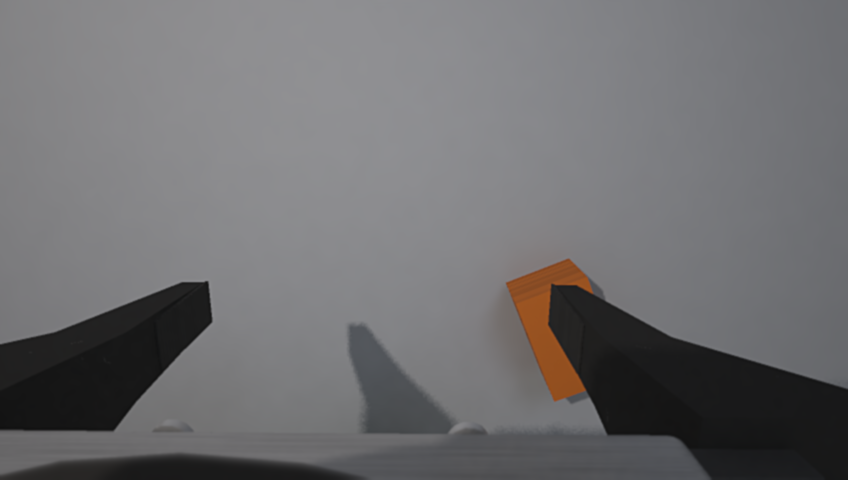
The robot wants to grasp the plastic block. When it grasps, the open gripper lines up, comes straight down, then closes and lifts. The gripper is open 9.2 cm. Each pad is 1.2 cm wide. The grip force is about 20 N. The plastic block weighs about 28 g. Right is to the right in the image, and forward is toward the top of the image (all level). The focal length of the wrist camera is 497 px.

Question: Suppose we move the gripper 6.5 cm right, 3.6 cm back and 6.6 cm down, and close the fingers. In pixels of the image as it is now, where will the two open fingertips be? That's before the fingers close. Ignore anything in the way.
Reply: [442, 324] and [662, 325]

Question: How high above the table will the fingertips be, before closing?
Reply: 0.9 cm

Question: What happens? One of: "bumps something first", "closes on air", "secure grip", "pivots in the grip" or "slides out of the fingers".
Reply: secure grip
